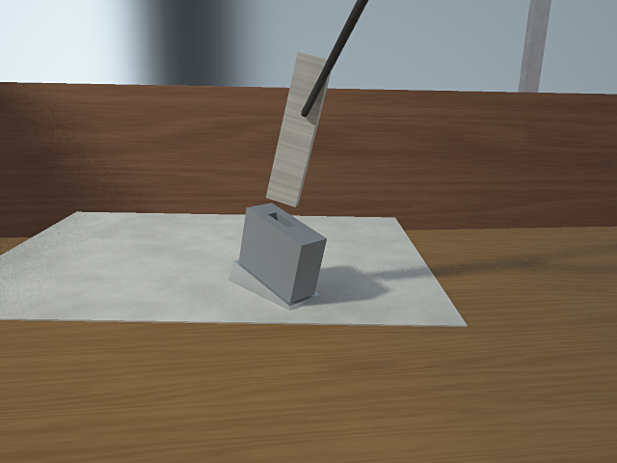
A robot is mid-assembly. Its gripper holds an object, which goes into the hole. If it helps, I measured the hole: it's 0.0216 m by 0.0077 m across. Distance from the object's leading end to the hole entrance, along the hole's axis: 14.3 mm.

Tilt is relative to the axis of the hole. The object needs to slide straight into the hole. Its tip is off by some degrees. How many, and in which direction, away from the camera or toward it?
3 degrees, toward the camera.

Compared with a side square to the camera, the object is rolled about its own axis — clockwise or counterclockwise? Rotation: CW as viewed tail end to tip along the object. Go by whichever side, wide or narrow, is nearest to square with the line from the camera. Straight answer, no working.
clockwise

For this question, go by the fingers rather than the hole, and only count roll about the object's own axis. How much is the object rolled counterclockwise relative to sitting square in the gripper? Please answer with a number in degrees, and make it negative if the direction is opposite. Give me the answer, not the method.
-8

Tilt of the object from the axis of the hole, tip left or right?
left

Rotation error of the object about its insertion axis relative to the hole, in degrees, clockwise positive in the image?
-31

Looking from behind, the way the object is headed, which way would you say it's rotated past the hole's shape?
Counterclockwise.
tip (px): [282, 200]
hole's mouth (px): [281, 219]
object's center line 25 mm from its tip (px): [290, 166]
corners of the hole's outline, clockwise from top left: [267, 214], [276, 212], [296, 225], [287, 227]
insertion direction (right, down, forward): [-0.18, 0.88, 0.44]
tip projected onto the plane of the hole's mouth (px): [278, 219]
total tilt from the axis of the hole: 4 degrees
